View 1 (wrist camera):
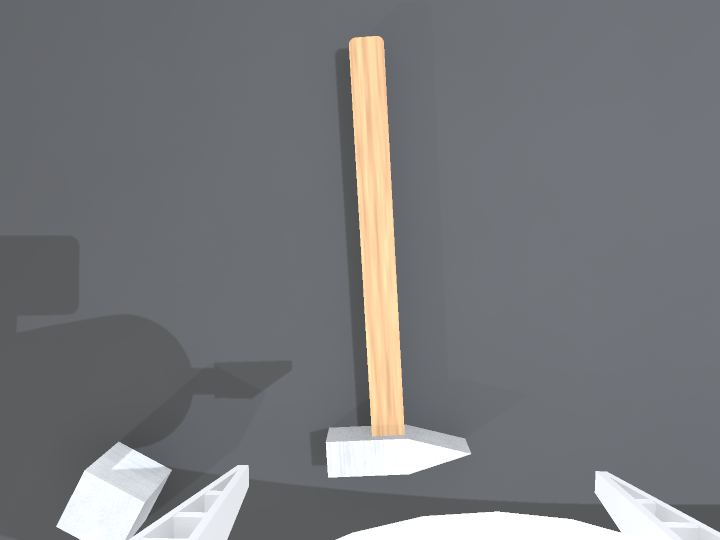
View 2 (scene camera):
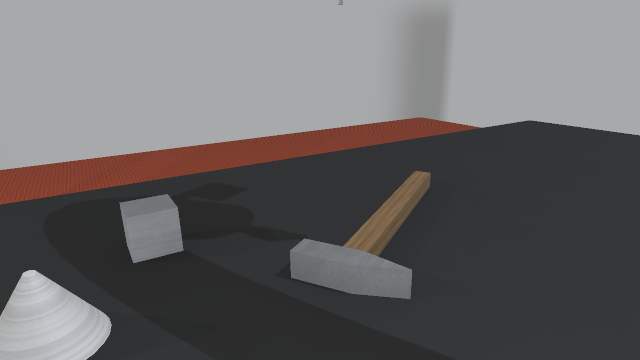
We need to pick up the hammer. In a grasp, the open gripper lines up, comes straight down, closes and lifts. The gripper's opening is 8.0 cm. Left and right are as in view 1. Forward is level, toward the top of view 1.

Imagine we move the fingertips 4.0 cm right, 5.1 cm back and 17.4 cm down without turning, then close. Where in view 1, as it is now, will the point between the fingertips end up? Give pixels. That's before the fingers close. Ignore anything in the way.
(464, 415)

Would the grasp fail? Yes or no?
Yes
